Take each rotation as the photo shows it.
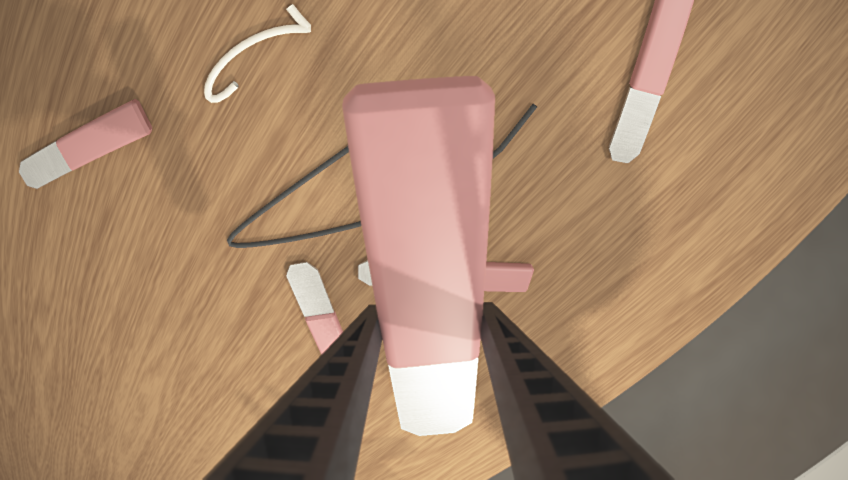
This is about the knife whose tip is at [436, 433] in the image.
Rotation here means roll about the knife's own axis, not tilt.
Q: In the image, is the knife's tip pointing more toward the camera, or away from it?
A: away

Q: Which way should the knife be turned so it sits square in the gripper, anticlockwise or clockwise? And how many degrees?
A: 4° clockwise
